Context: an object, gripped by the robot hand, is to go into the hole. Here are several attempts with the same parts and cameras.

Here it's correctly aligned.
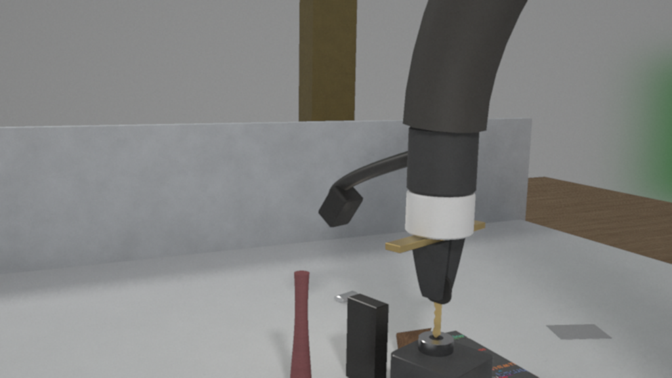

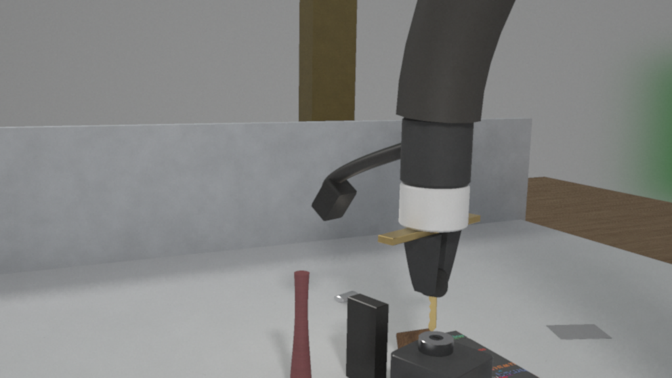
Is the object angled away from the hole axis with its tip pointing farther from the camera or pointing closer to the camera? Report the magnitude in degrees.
2° farther
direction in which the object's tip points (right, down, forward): [0.01, 0.98, 0.20]

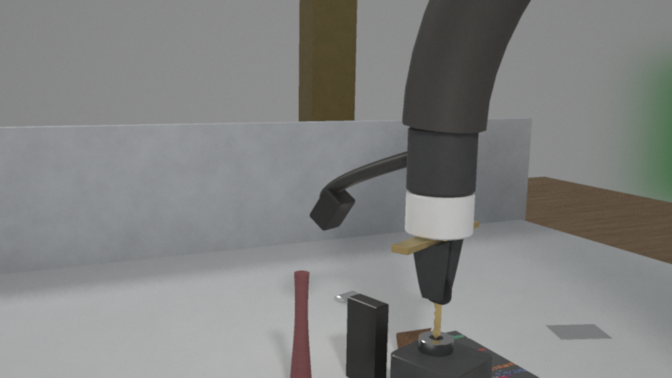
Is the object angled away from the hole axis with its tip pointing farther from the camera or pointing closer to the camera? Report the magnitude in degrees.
0°
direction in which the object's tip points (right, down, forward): [-0.02, 0.98, 0.17]

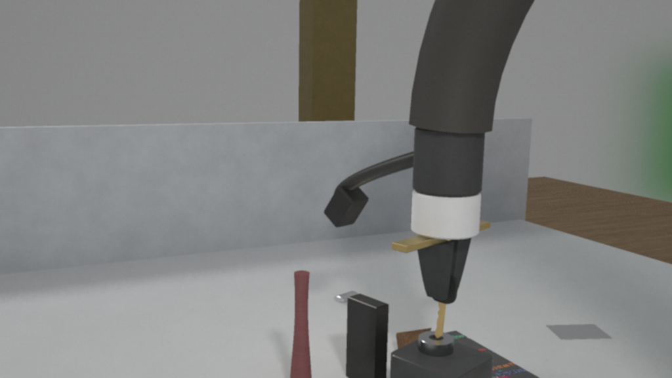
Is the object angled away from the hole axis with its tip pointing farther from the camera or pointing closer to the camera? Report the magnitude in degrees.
7° closer
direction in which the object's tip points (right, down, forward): [-0.10, 0.99, 0.07]

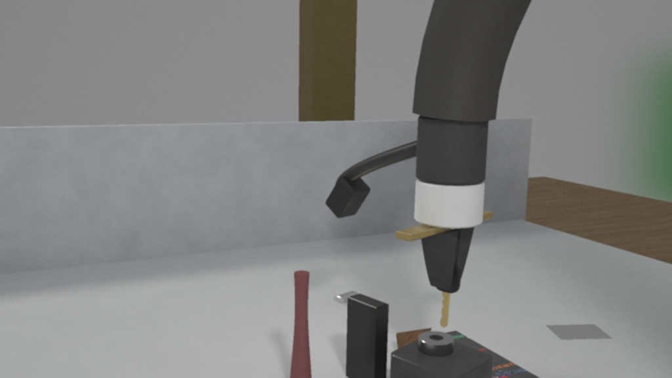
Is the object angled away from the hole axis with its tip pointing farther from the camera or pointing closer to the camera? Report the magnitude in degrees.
4° closer
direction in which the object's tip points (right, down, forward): [-0.05, 0.99, 0.11]

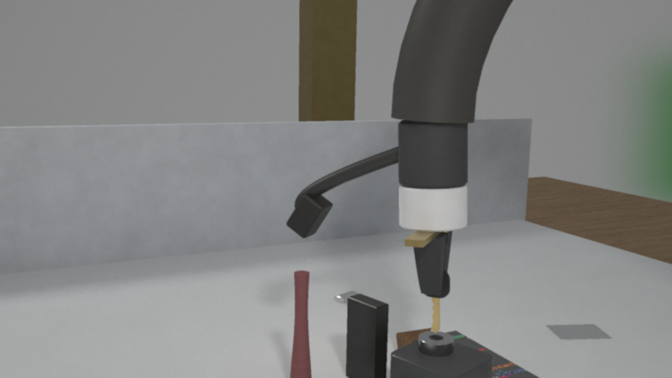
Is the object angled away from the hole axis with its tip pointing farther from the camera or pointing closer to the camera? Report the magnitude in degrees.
3° closer
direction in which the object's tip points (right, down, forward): [0.02, 0.99, 0.12]

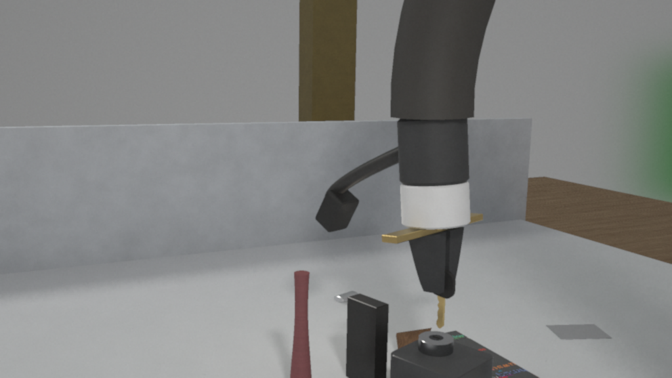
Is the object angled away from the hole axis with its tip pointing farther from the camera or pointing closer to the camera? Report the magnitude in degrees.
10° farther
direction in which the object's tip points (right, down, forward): [0.02, 0.94, 0.34]
